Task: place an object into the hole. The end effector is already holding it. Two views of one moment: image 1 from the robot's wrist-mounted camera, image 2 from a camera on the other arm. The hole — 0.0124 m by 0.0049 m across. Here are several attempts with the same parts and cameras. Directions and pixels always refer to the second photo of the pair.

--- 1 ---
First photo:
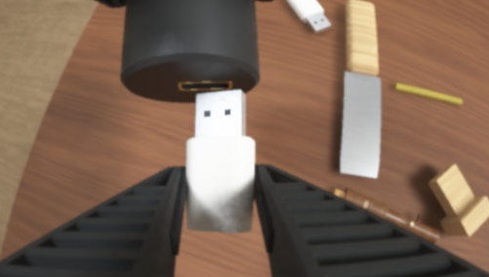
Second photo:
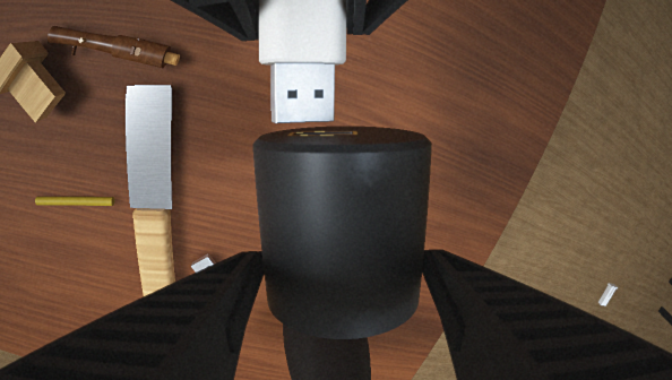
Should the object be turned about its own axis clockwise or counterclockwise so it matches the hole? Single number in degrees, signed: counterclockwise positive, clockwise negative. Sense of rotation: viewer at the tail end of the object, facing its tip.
-20
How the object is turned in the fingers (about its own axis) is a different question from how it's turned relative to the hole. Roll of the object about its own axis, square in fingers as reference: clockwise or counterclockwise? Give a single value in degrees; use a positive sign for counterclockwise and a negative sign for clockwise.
20
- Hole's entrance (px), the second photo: [322, 133]

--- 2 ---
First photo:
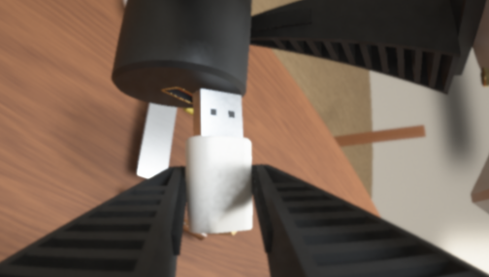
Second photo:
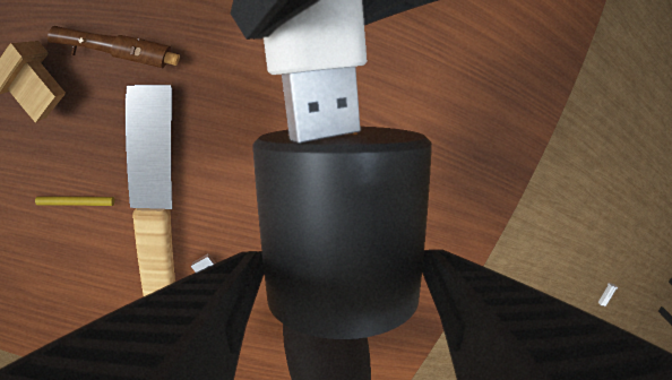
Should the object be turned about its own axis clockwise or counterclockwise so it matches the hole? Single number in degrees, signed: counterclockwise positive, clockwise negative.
-27
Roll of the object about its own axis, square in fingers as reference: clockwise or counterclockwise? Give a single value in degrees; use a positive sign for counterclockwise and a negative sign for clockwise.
-31
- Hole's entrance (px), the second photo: [322, 133]

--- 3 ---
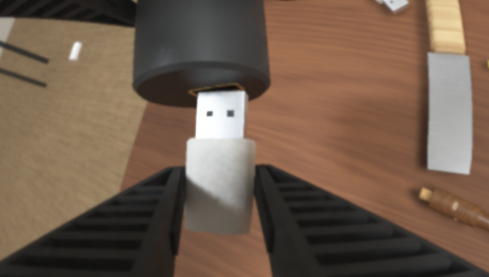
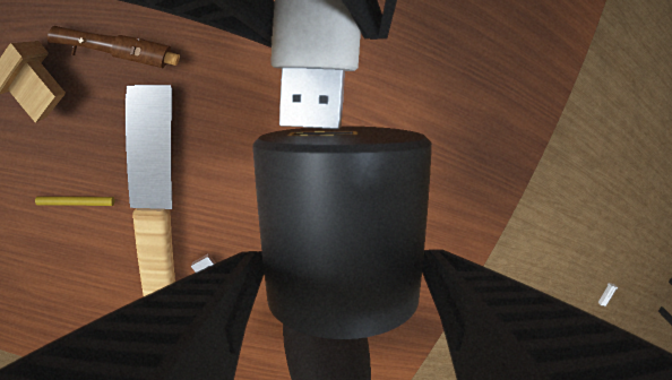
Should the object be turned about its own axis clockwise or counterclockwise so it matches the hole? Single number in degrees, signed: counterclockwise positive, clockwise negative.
7
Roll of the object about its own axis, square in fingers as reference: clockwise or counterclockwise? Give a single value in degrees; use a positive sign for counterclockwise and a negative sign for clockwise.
17
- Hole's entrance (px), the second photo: [322, 133]

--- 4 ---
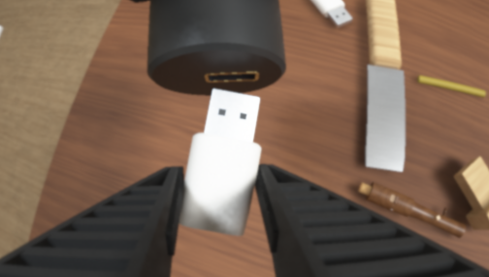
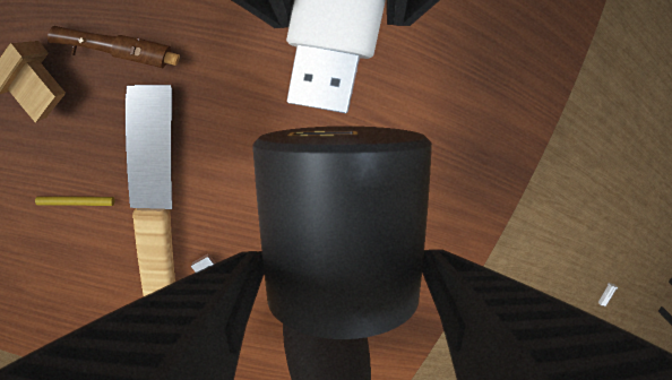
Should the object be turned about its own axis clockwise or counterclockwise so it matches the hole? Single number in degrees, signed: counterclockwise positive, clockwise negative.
6
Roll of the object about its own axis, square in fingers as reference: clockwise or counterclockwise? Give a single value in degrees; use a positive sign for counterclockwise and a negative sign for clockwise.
-1
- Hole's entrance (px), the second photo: [322, 133]

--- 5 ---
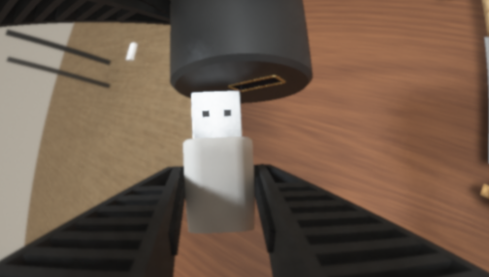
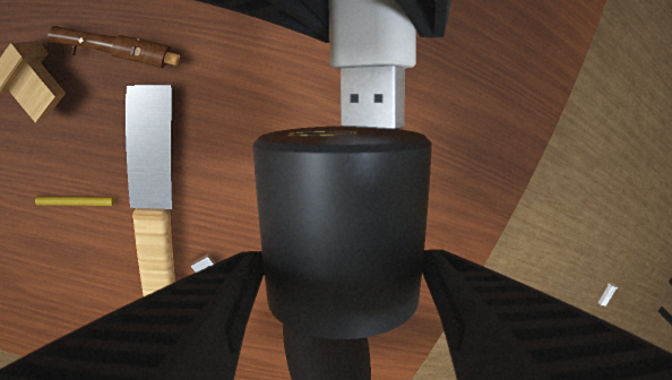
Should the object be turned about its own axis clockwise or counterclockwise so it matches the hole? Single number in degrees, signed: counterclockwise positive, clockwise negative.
36
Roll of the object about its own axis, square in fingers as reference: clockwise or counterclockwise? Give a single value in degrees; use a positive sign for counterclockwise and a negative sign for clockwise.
0
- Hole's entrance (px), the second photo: [322, 133]

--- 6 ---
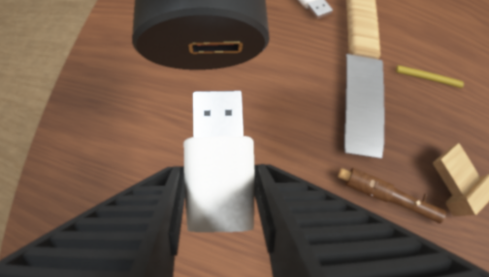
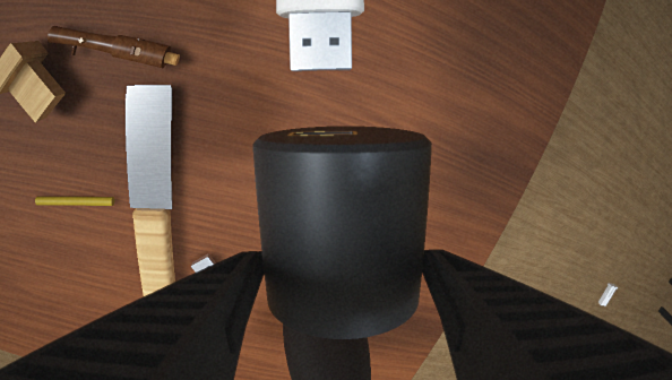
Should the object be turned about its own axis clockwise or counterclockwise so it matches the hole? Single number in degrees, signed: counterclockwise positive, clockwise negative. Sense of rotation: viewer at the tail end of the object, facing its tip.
0
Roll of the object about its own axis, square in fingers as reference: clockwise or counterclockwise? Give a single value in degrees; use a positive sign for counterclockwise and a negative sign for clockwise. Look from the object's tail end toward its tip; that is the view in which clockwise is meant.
0
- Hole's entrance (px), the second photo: [322, 133]
